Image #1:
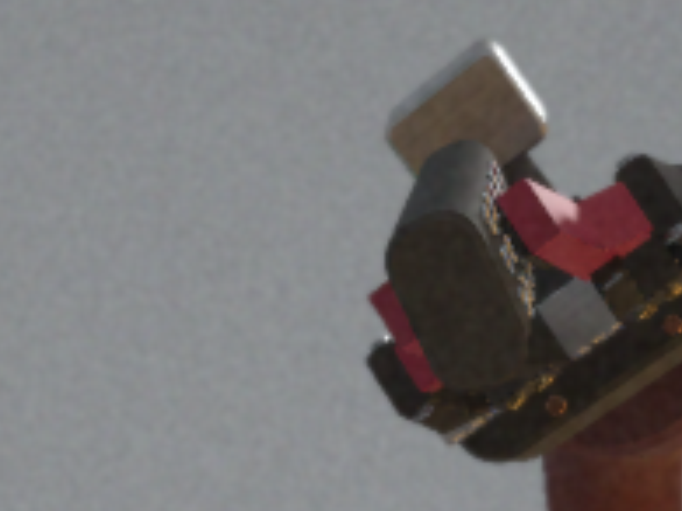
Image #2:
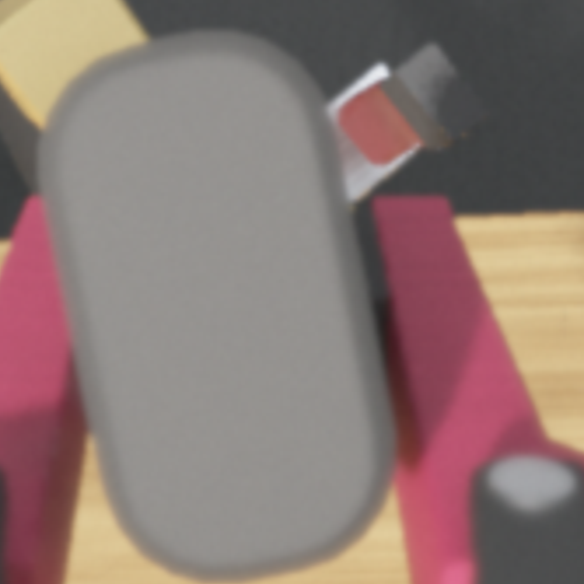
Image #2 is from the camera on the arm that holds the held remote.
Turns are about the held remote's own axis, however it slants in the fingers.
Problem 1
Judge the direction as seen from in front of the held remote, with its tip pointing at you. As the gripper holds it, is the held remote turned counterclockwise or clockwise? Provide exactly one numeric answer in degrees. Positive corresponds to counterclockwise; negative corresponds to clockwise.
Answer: -11.5
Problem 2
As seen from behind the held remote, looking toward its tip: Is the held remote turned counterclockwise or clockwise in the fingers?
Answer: counterclockwise
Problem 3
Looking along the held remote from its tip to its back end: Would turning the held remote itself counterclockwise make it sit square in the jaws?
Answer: yes
